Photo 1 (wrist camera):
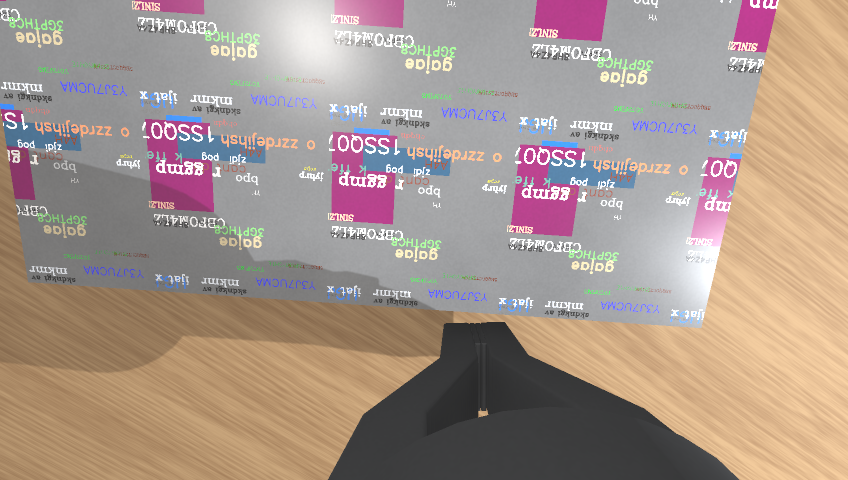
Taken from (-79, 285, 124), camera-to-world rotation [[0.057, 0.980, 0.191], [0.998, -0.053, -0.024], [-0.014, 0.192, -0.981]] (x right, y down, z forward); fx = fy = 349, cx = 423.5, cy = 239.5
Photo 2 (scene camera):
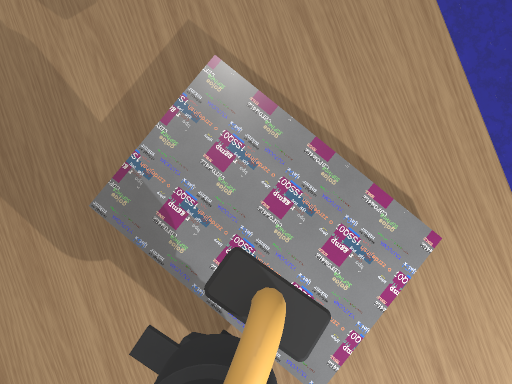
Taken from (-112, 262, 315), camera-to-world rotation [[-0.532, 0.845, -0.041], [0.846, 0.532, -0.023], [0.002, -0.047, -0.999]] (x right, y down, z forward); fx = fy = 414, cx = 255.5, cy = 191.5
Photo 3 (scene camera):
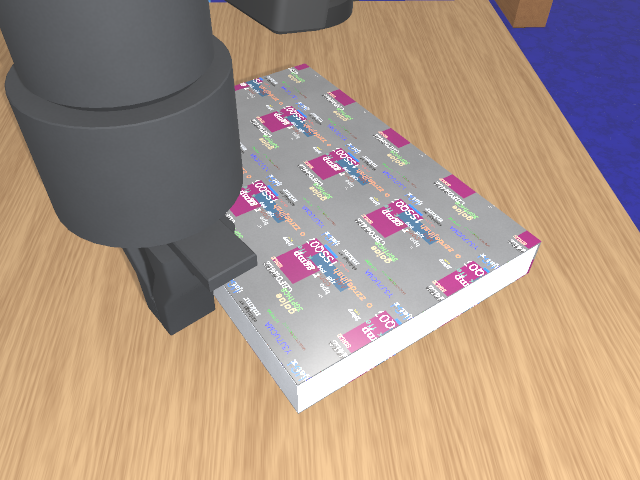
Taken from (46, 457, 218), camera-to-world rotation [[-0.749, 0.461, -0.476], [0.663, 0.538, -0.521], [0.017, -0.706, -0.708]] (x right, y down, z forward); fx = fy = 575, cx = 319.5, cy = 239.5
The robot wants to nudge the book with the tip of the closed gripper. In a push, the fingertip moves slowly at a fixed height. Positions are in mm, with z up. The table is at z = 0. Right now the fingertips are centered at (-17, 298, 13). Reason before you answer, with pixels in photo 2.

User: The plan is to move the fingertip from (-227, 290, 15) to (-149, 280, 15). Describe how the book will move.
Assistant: Center of mass: (264, 221)
Path: (370, 99) to (303, 181)
Looking along the push, its line passes 3 mm left of the center of mass.
That leaves almost no lever to turn it.
Answer: It slides along with almost no turn.
